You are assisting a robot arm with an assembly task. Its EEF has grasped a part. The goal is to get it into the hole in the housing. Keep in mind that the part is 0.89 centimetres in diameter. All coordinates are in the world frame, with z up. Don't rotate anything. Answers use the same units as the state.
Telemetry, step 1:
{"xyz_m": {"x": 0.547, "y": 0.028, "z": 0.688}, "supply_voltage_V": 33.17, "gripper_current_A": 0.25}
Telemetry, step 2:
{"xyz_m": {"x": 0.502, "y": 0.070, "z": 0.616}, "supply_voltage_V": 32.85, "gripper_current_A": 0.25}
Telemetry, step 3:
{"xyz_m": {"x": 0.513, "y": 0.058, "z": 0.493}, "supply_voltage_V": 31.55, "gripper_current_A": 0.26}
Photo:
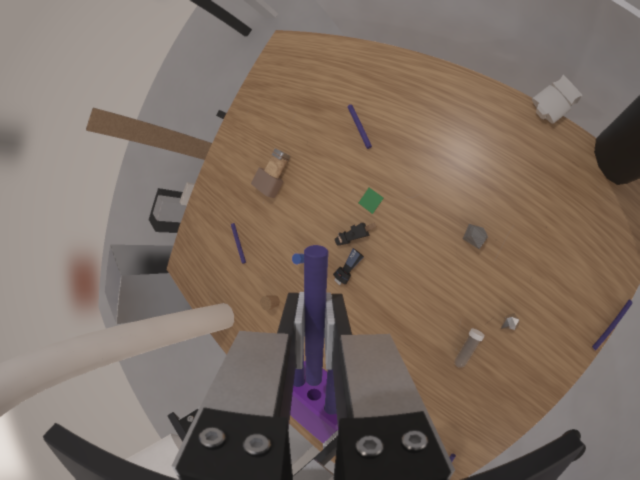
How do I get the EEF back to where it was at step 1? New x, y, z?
{"x": 0.547, "y": 0.028, "z": 0.688}
